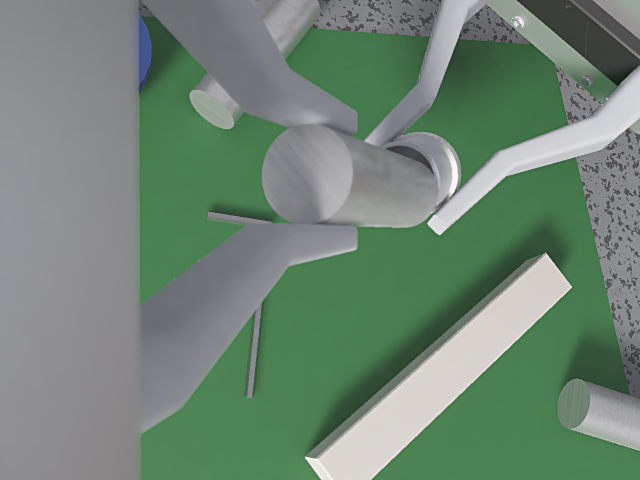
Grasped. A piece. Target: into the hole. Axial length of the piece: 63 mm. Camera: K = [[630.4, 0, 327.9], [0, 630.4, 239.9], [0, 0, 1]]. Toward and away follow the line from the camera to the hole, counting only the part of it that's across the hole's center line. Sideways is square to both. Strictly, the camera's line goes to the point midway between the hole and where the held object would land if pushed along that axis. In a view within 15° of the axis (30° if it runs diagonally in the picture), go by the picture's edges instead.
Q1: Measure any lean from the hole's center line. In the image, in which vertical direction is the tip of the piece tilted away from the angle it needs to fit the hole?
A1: Down

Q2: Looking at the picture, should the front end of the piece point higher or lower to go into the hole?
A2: higher

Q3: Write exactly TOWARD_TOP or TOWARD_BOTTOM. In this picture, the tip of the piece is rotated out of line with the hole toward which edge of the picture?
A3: TOWARD_BOTTOM

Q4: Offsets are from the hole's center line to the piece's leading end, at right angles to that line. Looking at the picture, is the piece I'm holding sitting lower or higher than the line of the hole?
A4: lower

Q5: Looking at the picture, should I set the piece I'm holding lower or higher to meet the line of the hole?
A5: higher

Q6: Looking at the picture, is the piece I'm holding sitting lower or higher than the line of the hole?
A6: lower
